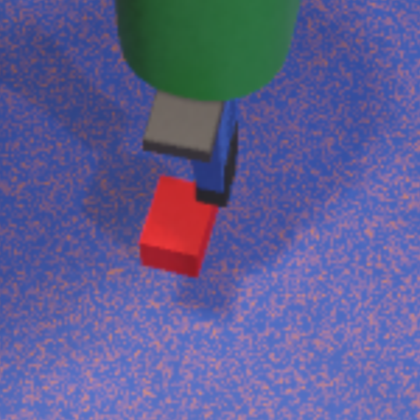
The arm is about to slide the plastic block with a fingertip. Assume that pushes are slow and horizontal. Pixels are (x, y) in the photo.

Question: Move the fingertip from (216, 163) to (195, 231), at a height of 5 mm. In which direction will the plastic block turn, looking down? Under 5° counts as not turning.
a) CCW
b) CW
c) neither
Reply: b
